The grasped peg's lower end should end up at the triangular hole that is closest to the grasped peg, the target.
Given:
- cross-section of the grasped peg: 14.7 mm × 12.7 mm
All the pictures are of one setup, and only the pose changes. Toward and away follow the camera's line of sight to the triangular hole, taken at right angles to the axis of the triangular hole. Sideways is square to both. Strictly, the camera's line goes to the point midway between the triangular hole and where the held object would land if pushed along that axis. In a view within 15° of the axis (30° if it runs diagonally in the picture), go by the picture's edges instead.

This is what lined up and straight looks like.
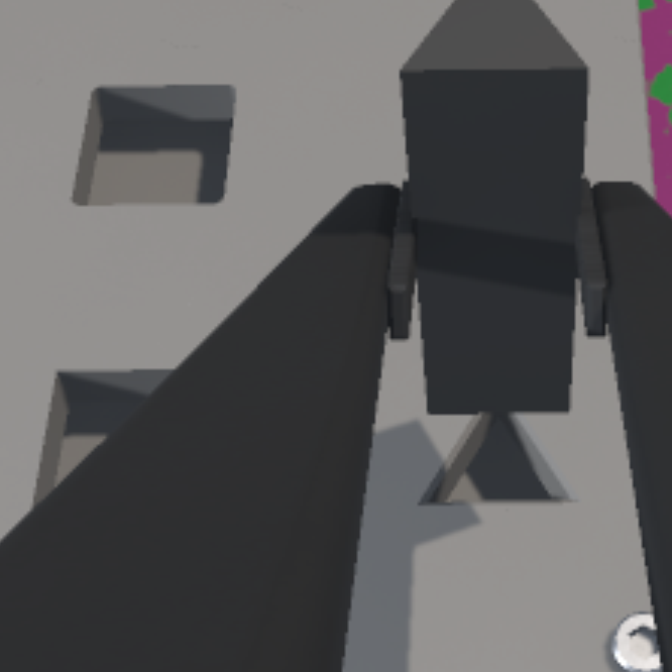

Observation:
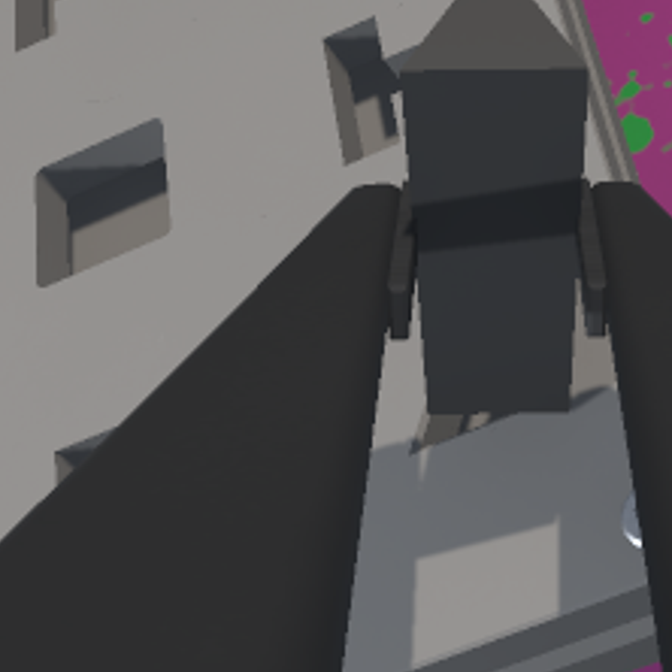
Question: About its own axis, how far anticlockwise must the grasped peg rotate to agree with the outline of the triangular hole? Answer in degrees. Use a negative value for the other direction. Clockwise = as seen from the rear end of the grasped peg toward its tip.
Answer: 11
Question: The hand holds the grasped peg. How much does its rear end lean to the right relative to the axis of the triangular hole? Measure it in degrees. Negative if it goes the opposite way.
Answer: 19
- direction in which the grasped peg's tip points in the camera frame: [0.00, 0.64, 0.77]

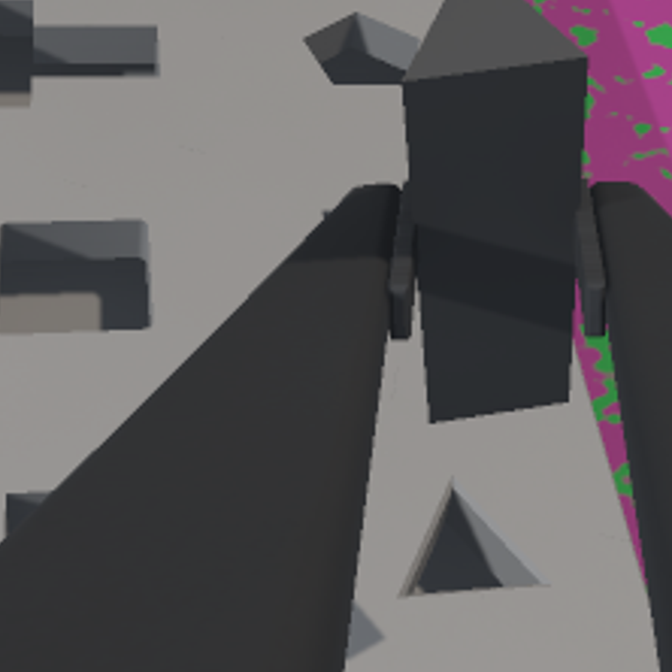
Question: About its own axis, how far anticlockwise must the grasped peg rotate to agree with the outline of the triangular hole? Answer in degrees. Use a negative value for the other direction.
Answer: 1
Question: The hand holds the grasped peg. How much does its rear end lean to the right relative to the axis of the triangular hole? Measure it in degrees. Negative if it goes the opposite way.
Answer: -7
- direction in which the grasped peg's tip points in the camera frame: [0.00, 0.64, 0.77]

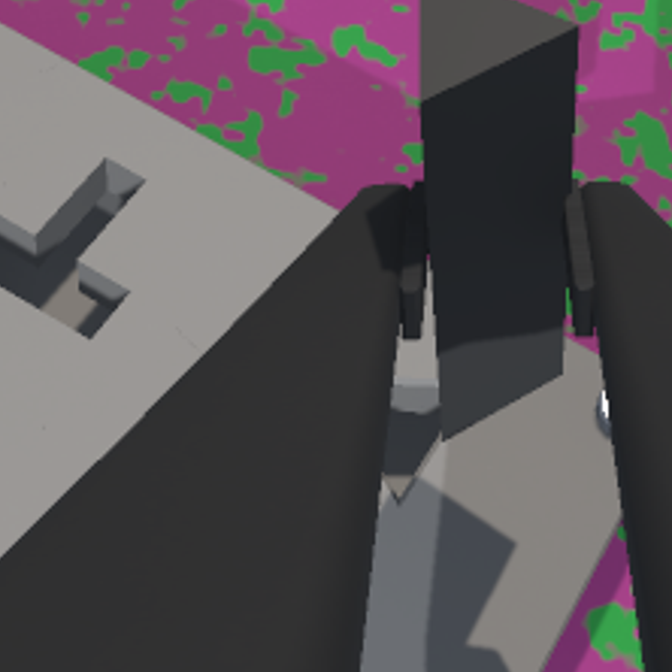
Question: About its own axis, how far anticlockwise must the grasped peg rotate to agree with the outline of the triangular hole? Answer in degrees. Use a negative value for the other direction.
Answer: 30
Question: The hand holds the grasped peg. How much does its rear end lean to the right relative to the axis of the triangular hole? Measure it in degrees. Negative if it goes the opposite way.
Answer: -9
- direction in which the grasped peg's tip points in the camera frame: [0.00, 0.64, 0.77]

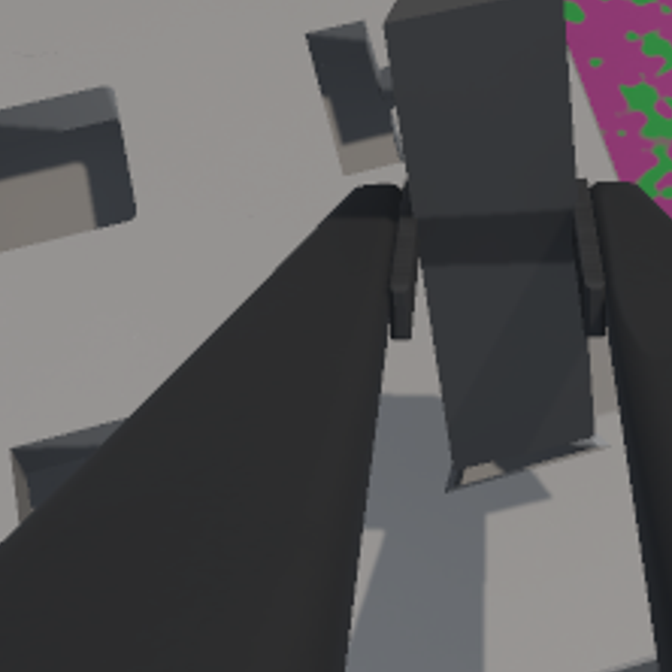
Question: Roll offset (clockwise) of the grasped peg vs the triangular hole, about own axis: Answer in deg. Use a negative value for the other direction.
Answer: 2
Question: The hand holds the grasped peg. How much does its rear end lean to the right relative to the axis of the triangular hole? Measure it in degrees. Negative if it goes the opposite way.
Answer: -5
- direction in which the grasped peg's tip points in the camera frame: [0.08, 0.78, 0.62]
